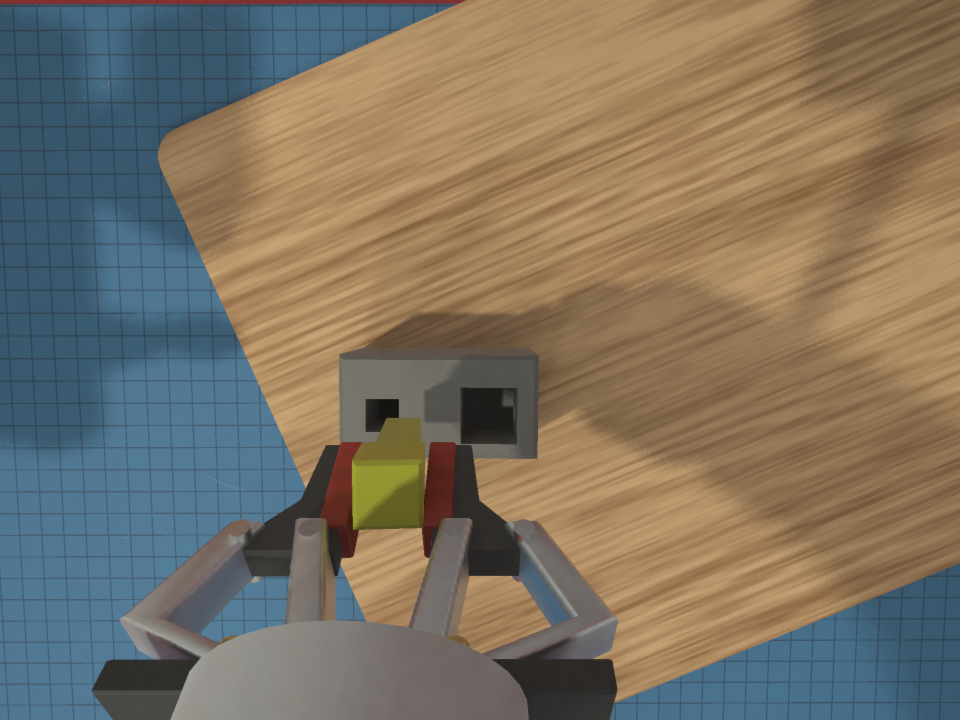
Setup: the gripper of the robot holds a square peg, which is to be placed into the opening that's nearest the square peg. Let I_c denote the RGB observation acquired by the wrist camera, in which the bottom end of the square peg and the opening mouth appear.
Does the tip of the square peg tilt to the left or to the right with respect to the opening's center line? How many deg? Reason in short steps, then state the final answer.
Tip at [403, 434]
50 mm back along its center line: [393, 476]
If it were straight, that would be at [376, 475]
The difference has a component of 16.2 px to the right
At about 4.12 px/mm, that's 16.2 / 4.12 = 3.9 mm
Its rear end leans asin(3.9 / 50) = 4° that way, so its tip points to the left
Answer: 4 degrees left

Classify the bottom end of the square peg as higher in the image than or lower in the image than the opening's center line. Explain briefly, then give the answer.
Tip at [403, 434], opening at [382, 415]
Gap along the axis ≈ 18.6 mm
Pushed straight in, it lands at [410, 424]
Its miss has a component of 8.8 px toward the bottom of the picture
Scale that way ≈ 2.78 px/mm
Offset = 8.8 / 2.78 = 3.2 mm
Answer: Lower

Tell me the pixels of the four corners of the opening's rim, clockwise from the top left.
[365, 398], [398, 398], [398, 432], [365, 431]

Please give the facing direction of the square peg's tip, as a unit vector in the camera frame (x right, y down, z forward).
[-0.08, -0.07, 0.99]

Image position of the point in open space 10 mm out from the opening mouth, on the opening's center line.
[377, 420]

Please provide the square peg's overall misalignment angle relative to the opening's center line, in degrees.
5
